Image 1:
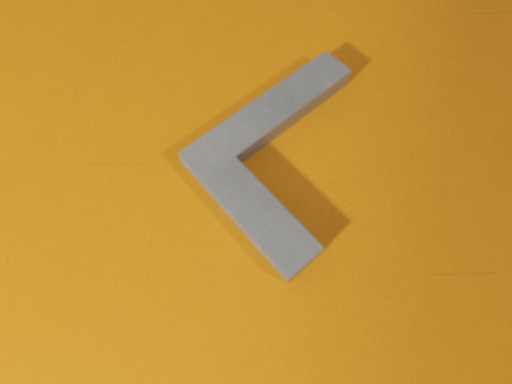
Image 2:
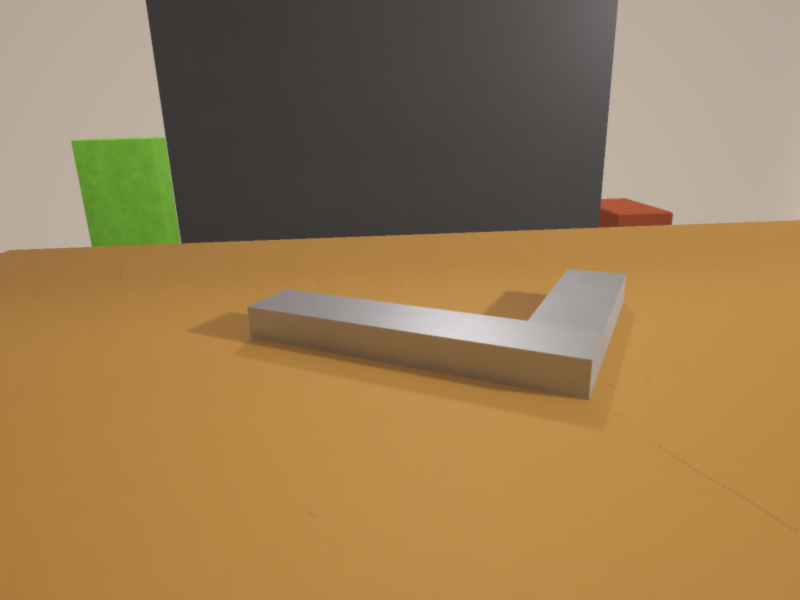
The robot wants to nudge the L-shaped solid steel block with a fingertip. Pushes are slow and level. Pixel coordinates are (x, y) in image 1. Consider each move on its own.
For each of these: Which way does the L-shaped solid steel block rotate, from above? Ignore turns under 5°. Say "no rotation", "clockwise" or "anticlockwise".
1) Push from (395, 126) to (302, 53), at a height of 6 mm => anticlockwise
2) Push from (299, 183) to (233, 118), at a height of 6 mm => no rotation
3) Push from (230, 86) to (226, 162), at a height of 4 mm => anticlockwise
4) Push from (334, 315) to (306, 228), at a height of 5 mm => no rotation
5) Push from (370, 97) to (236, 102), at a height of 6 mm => anticlockwise
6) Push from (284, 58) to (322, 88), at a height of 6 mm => clockwise
